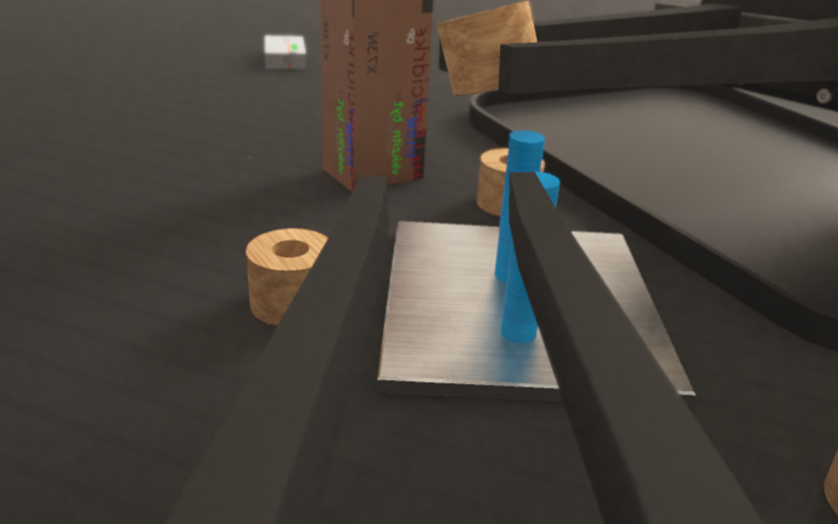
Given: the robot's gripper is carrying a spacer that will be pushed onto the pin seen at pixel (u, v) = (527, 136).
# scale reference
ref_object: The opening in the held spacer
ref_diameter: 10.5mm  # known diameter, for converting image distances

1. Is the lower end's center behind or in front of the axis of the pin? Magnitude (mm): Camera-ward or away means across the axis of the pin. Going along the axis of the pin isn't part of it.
7.5 mm in front
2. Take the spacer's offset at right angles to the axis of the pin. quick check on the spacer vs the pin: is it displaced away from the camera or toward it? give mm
toward the camera, 7.5 mm
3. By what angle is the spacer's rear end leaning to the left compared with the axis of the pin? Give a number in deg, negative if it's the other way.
19
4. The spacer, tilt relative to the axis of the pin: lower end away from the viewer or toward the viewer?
Toward
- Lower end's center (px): [498, 83]
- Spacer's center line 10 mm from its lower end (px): [489, 46]
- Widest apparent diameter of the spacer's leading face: 92 px
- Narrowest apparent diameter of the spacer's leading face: 9 px
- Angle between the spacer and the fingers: 100°
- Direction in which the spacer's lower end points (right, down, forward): [0.24, 0.93, 0.28]
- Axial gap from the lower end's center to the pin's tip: 16.4 mm
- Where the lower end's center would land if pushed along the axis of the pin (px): [492, 142]
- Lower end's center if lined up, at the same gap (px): [534, 79]
